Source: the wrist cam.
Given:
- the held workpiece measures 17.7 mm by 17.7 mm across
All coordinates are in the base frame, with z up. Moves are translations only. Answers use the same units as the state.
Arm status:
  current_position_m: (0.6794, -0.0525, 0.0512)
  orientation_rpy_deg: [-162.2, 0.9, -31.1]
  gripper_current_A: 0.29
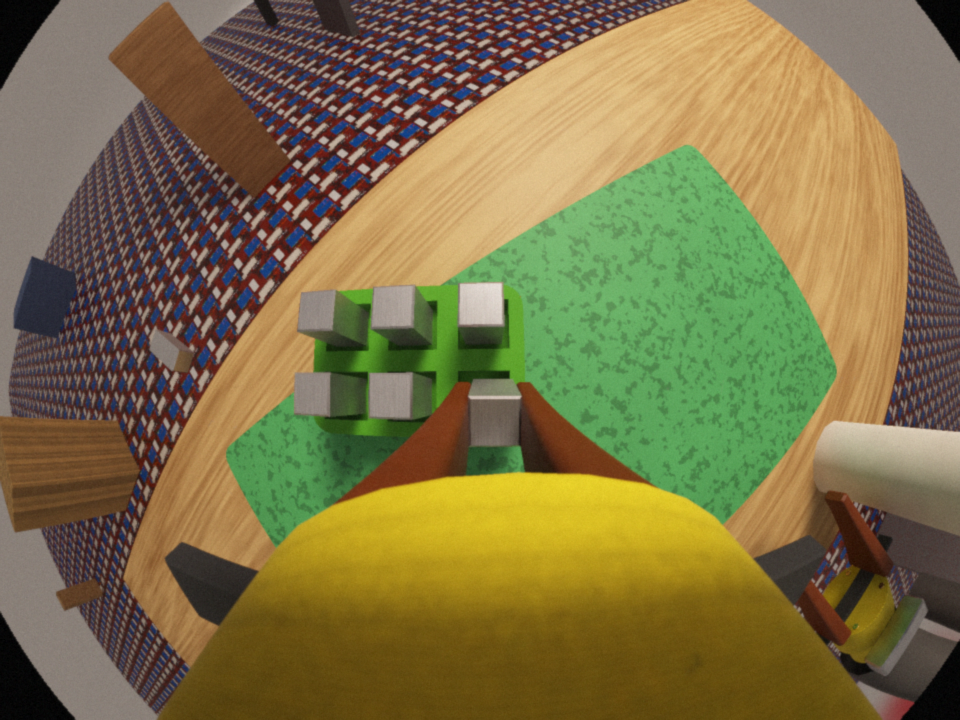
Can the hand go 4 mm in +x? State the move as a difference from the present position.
(0.0040, 0.0000, 0.0000)
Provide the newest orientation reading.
[-162.2, 0.9, -31.1]
